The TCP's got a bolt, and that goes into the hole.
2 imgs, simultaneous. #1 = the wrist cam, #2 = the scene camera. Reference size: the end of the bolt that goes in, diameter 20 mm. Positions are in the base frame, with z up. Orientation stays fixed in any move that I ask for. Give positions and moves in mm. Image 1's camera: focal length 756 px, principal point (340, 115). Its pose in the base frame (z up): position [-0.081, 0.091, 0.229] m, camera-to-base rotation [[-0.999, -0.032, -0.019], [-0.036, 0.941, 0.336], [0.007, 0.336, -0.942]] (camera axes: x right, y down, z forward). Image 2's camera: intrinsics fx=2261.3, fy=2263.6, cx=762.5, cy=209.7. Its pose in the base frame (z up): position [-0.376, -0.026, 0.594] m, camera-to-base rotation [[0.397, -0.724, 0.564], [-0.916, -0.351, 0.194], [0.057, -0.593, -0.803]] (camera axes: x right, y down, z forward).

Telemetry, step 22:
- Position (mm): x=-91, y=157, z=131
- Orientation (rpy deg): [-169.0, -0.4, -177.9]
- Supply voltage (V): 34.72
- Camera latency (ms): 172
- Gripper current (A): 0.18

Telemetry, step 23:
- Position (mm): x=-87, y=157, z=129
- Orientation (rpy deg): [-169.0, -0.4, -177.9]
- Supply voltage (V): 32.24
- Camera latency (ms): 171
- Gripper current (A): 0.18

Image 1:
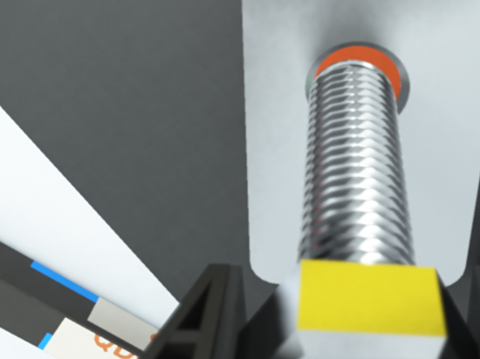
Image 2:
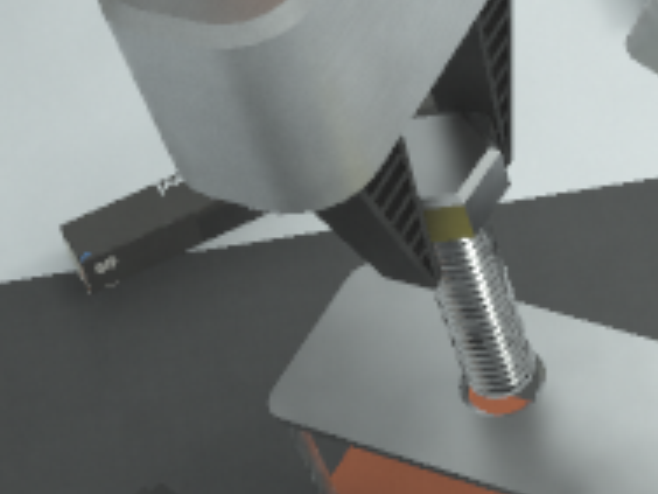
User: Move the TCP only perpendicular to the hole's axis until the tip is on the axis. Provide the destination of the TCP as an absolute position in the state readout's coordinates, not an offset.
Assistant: x=-88, y=156, z=129

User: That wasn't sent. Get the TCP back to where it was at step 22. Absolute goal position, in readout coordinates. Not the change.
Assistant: x=-91, y=157, z=131
